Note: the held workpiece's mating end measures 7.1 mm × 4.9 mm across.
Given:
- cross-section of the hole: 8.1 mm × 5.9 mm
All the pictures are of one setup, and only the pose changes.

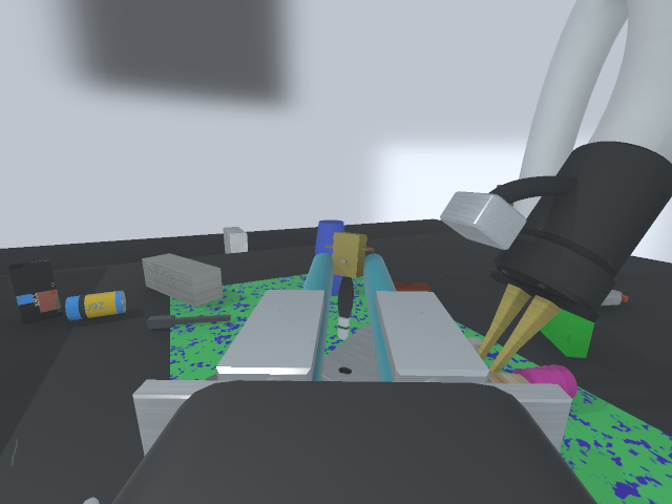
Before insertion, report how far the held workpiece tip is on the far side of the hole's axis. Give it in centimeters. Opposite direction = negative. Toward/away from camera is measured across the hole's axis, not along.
-0.15

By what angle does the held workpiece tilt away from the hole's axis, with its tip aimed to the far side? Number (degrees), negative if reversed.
-6
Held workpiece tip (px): [342, 338]
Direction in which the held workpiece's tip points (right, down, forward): [-0.07, 0.98, 0.16]

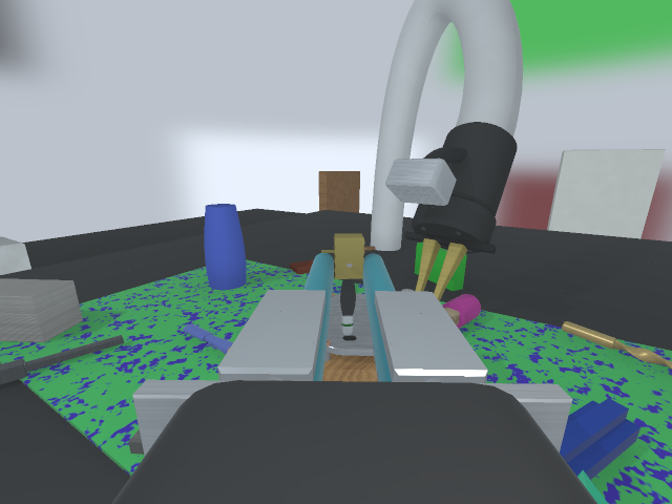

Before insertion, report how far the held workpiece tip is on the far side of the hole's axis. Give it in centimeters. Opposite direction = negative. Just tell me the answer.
+0.13

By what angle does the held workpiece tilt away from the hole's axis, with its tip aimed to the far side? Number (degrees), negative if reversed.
+2
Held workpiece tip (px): [347, 333]
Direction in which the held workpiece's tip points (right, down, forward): [-0.01, 0.95, 0.32]

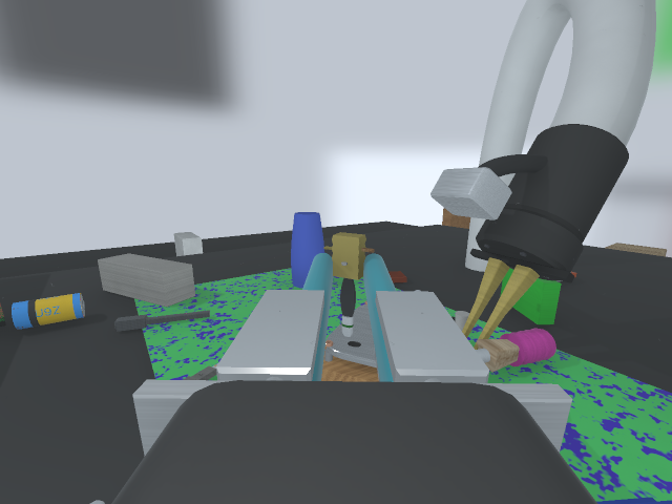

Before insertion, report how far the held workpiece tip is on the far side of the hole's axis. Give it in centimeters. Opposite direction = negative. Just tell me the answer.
-0.20

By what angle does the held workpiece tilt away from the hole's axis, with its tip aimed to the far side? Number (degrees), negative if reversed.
+1
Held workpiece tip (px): [347, 335]
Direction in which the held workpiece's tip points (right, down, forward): [-0.02, 0.96, 0.27]

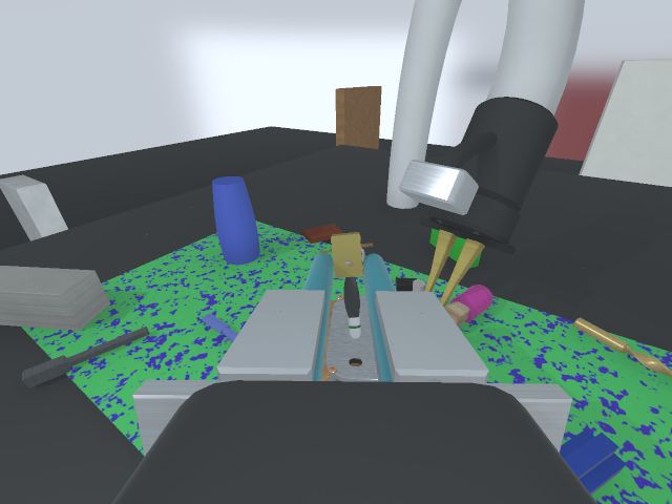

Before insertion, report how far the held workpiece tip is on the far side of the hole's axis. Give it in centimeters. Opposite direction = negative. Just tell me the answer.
-0.14

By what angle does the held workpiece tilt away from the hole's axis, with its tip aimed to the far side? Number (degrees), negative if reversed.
-19
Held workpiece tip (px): [355, 337]
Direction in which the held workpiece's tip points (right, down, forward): [0.10, 0.98, 0.19]

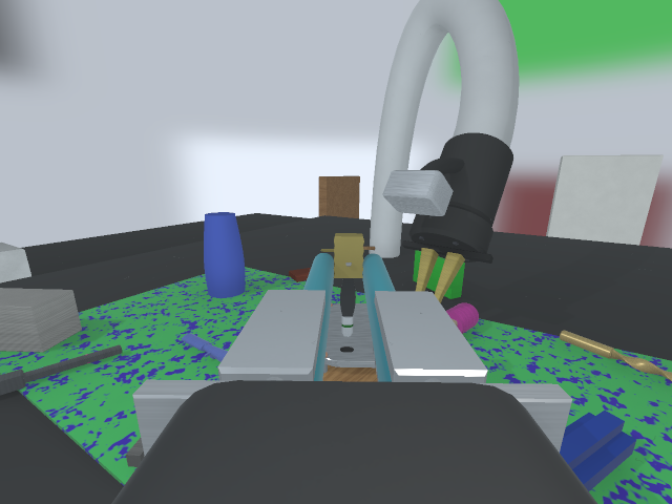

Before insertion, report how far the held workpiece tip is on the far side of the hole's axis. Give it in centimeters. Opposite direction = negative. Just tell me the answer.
0.00

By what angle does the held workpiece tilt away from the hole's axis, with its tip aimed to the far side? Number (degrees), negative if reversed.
0
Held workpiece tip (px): [347, 335]
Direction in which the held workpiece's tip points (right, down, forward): [-0.02, 0.96, 0.27]

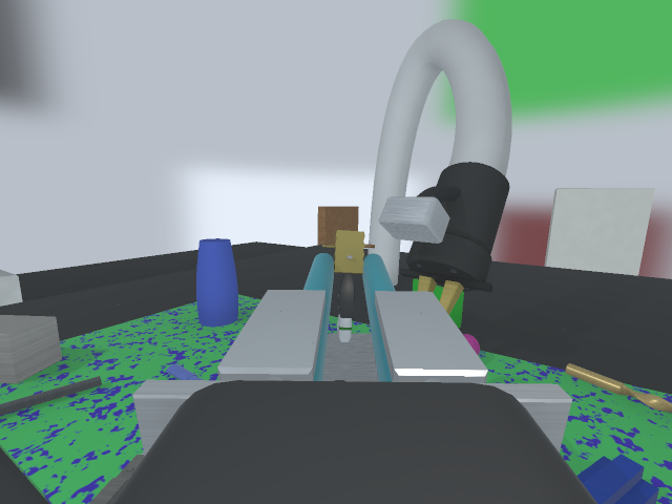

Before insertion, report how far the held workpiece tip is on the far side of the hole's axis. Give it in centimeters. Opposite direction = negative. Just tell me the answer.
+0.02

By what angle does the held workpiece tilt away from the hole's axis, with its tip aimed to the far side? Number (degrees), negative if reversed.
-16
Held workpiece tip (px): [344, 341]
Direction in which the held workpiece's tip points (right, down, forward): [-0.05, 0.99, -0.10]

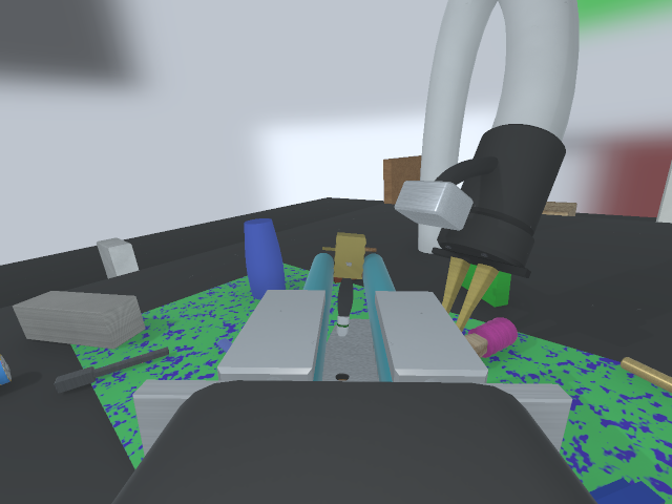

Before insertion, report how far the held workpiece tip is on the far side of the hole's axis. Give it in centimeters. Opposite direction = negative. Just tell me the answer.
+0.80

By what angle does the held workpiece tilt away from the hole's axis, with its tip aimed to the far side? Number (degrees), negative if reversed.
-3
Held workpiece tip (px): [341, 335]
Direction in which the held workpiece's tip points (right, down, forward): [-0.09, 0.96, 0.27]

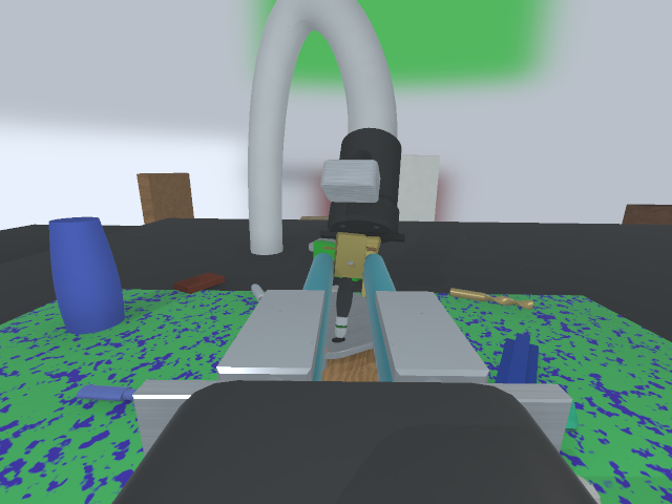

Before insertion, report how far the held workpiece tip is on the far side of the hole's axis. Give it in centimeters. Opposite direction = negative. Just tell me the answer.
-0.14

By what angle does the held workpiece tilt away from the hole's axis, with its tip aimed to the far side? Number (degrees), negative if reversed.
-3
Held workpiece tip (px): [339, 336]
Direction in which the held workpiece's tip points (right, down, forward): [-0.11, 0.97, 0.21]
